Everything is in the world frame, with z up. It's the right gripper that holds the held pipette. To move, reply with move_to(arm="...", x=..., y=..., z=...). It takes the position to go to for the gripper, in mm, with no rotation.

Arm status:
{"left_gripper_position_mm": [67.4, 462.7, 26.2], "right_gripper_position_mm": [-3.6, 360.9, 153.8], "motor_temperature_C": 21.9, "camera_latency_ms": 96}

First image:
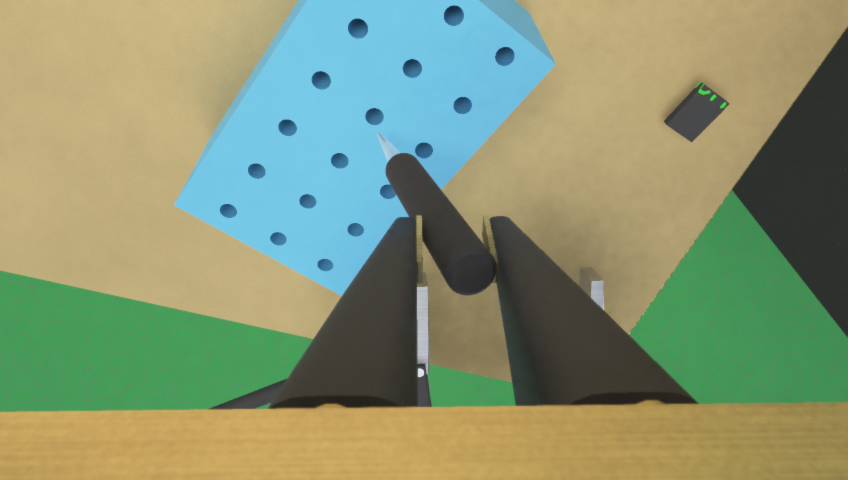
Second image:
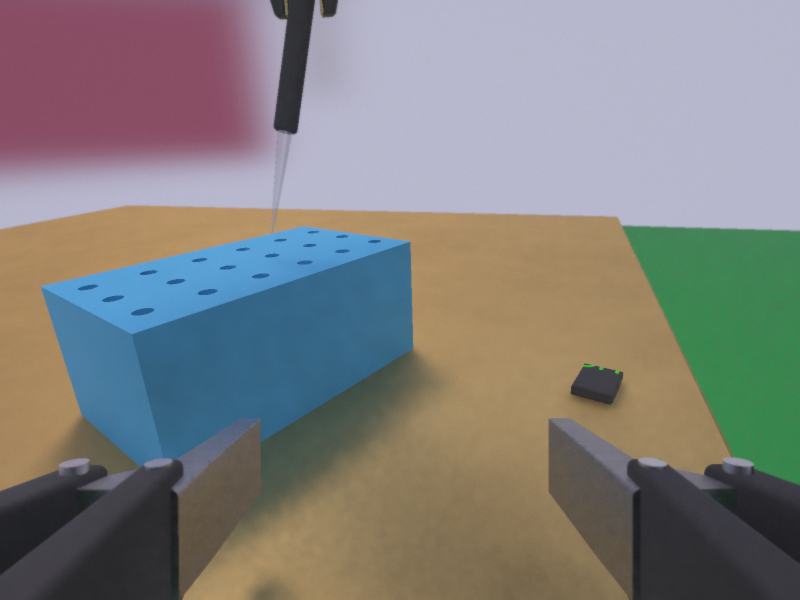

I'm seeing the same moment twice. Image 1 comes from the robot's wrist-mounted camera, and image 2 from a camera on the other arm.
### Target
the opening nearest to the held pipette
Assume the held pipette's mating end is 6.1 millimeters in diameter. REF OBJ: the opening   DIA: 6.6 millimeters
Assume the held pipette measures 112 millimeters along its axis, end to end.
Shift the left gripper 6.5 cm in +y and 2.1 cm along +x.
move_to(arm="left", x=88.4, y=527.7, z=26.2)
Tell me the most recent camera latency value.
96 ms
